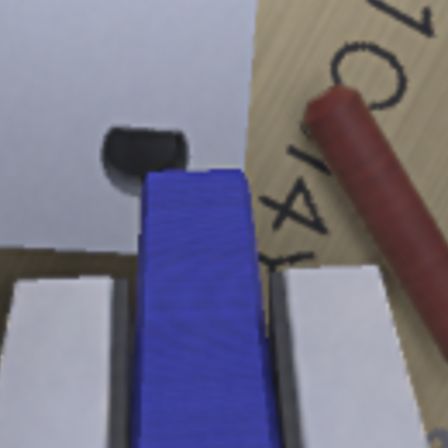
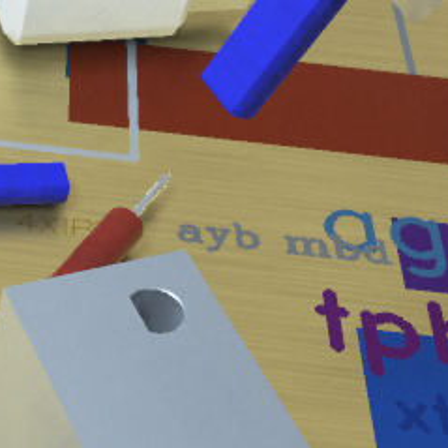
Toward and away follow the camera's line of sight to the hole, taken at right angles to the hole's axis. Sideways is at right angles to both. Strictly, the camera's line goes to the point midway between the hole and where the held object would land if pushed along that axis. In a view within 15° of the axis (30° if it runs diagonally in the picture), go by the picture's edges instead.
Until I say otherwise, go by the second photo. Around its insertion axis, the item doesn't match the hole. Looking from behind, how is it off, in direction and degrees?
Counter-clockwise by 6.9°
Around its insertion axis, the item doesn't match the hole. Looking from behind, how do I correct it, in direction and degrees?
Clockwise by 6.9°
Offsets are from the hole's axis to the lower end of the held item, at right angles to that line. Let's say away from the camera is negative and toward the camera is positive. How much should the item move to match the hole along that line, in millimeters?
+2.0 mm
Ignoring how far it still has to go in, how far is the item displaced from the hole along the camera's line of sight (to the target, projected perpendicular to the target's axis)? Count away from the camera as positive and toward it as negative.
+2.0 mm
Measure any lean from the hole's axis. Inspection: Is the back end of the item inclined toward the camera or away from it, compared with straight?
The back end is inclined 13.4° away from the camera.
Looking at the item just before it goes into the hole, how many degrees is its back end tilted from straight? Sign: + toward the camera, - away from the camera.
-13.4°
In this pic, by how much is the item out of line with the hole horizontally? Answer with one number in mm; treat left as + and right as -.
+2.0 mm
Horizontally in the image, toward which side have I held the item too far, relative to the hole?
The left.
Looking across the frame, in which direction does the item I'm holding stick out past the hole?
To the left.
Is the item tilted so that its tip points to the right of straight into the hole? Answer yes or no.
no
